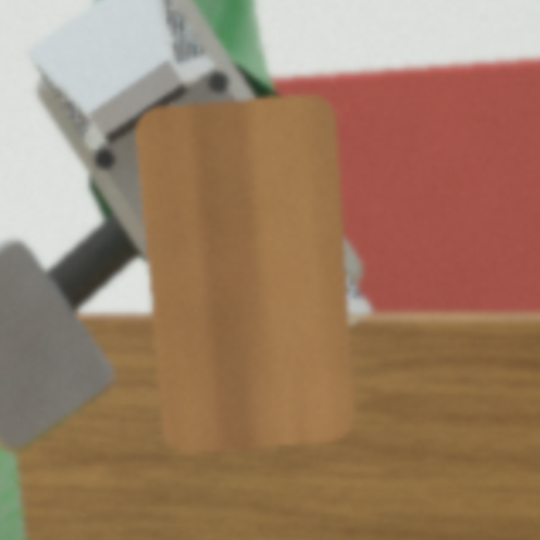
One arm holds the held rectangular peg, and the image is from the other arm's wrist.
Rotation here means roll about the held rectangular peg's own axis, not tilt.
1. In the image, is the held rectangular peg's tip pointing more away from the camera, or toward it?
toward
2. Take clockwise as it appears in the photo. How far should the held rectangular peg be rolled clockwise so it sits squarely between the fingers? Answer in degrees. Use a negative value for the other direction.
-29
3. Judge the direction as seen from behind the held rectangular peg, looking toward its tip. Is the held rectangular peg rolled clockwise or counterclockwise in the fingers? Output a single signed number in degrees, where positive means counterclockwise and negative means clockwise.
29
